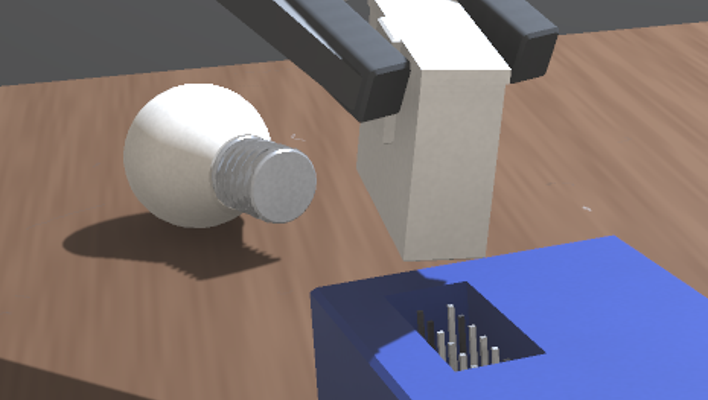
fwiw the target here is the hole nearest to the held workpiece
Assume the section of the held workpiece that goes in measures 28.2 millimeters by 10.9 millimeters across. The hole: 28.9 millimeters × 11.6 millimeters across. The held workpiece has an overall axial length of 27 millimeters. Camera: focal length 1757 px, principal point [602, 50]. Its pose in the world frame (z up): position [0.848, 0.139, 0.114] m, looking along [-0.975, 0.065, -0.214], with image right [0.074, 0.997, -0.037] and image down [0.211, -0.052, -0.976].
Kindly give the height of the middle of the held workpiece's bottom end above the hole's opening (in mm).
8.5 mm

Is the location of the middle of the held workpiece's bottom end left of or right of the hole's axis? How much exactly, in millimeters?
left, 4.8 mm

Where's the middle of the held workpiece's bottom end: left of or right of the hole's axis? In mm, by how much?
left, 4.8 mm

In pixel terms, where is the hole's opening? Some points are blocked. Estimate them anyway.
[461, 323]

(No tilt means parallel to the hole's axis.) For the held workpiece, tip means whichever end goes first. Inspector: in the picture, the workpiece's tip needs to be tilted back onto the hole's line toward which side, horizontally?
Right

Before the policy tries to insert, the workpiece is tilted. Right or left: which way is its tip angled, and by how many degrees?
Left, 9 degrees

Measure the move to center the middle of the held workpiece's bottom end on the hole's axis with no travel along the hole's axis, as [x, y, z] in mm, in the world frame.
[20.0, 5.5, 0.0]

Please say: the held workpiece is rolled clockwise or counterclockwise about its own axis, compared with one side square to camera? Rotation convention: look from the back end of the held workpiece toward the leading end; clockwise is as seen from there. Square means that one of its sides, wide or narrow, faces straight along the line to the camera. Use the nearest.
counterclockwise

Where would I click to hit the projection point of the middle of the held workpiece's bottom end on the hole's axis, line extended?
[457, 258]

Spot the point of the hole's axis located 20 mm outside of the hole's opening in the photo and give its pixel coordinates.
[452, 170]

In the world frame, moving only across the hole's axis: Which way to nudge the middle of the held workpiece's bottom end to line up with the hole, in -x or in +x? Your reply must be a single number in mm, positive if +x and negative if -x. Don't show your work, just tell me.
20.0

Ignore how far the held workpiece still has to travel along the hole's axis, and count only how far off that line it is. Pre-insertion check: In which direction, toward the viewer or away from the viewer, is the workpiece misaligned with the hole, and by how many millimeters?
Away from the viewer, 20.2 mm

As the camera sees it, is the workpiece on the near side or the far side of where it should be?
the far side

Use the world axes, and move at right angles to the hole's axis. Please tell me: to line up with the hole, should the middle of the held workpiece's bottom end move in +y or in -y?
+y

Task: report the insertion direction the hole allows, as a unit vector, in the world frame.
[0.00, 0.00, -1.00]

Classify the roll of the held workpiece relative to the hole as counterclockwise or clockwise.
clockwise

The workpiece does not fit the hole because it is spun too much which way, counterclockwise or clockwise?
clockwise

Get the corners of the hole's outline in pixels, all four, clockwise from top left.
[383, 296], [466, 280], [547, 353], [455, 371]

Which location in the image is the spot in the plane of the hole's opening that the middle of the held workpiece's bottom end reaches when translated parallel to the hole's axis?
[421, 272]

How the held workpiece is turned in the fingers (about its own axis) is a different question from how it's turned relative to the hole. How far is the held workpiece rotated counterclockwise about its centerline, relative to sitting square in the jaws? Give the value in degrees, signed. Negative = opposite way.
-25

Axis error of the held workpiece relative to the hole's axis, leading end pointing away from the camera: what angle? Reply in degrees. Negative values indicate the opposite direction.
8

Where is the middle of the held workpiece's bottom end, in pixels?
[417, 212]

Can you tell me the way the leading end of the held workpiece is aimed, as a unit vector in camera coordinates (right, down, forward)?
[-0.13, 0.93, 0.34]
